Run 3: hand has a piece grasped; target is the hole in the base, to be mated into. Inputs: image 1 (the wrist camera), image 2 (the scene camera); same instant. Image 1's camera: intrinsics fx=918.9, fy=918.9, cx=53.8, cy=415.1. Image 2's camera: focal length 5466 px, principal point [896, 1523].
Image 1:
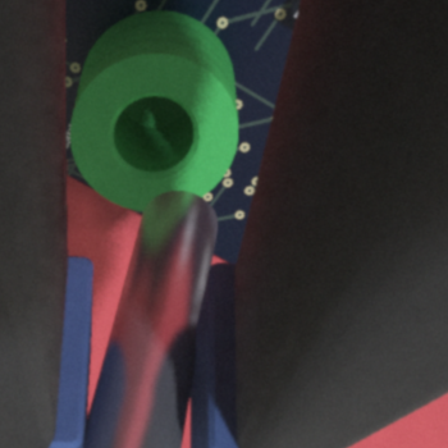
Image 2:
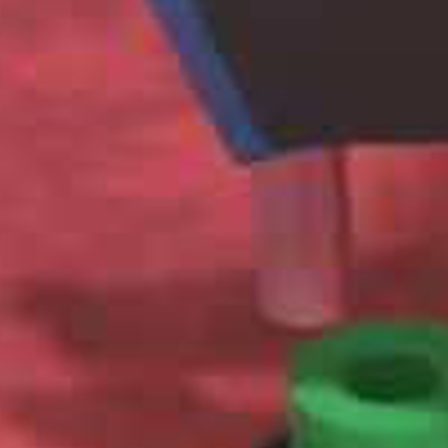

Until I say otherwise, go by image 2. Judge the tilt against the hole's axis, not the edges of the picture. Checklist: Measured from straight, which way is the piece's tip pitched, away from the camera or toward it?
The tip is pitched 7° toward the camera.

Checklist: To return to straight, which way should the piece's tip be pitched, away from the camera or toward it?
The tip should be pitched 7° away from the camera.

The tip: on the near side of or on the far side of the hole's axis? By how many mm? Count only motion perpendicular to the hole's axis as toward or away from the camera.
near side, 1.7 mm
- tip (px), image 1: [179, 224]
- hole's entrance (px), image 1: [153, 137]
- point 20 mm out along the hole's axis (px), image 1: [148, 214]
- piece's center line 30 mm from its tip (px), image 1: [145, 379]
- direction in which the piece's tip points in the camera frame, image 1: [0.21, -0.70, 0.69]
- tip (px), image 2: [310, 305]
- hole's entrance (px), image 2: [392, 373]
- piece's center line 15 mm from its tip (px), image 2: [298, 167]
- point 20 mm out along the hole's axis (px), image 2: [382, 203]
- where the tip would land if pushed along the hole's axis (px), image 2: [315, 386]
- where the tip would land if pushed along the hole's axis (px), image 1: [180, 187]

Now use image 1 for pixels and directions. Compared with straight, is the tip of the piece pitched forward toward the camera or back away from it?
The tip is pitched forward toward the camera.

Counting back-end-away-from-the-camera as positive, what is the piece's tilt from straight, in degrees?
3 degrees

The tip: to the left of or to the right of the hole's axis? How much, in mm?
right, 3.8 mm
